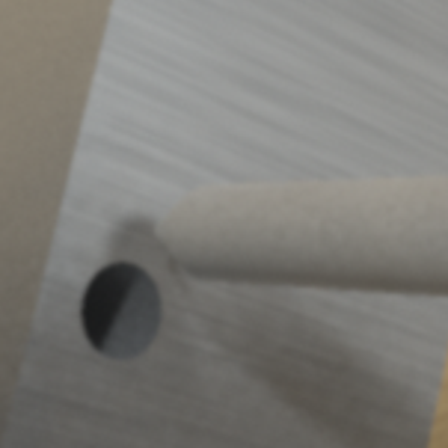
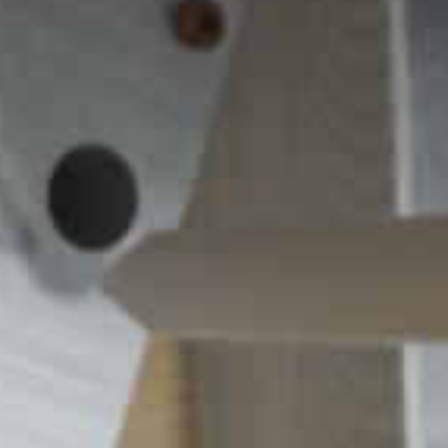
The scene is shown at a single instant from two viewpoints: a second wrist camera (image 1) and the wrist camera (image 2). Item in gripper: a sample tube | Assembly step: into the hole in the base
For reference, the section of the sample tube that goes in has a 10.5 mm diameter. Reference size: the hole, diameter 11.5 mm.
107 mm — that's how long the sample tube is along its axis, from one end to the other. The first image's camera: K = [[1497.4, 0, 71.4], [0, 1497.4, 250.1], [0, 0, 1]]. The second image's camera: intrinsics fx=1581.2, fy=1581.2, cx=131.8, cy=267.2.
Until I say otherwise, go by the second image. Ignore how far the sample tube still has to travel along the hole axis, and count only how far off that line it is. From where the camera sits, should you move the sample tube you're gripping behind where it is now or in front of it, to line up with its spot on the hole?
Behind

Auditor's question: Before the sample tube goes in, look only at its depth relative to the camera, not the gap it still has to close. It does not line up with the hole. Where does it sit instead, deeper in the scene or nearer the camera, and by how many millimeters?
Nearer the camera, 2.3 mm

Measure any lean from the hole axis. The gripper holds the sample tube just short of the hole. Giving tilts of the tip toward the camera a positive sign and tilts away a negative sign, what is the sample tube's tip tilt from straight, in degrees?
+4°

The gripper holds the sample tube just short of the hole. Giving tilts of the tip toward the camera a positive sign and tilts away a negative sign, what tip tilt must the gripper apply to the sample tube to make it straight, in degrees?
-4°

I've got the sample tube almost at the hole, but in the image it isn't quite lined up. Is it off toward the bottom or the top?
bottom

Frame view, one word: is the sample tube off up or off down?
down

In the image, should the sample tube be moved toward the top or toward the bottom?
Top
